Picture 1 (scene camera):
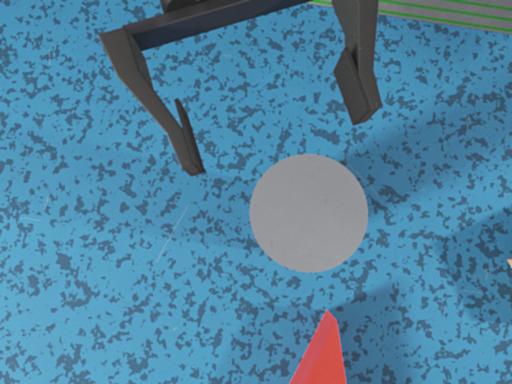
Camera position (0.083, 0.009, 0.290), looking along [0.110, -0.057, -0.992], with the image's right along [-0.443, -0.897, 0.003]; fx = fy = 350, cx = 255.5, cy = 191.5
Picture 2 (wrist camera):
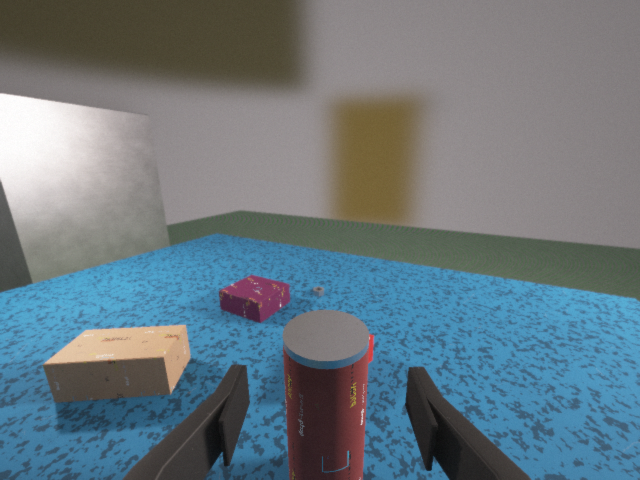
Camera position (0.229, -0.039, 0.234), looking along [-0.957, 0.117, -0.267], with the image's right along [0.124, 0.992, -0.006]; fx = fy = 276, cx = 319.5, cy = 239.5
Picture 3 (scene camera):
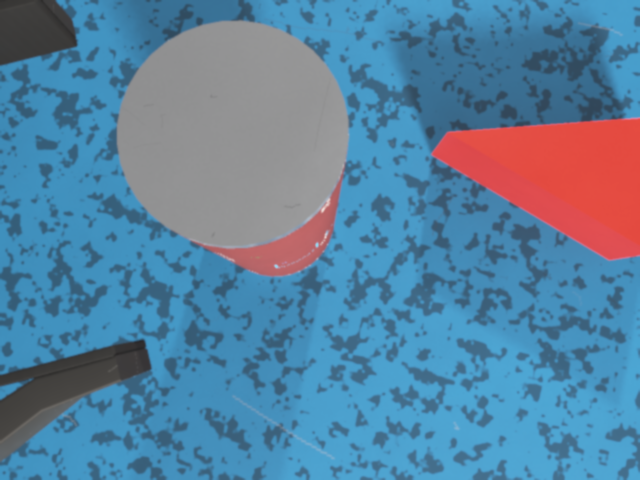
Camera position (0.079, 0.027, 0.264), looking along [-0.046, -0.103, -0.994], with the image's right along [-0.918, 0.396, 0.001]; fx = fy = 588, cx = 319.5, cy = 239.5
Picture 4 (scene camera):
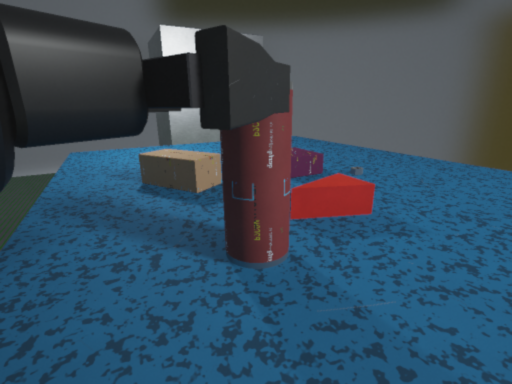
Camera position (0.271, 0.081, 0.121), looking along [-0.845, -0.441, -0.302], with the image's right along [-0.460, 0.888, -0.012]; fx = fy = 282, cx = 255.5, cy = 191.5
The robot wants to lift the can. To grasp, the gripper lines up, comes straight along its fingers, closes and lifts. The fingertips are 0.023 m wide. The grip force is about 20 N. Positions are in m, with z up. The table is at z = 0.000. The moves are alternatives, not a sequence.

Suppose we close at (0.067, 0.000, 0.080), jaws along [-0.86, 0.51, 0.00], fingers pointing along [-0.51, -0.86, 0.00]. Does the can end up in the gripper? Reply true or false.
false

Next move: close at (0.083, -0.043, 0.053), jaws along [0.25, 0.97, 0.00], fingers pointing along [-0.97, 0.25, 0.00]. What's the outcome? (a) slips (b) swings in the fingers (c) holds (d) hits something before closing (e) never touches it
d
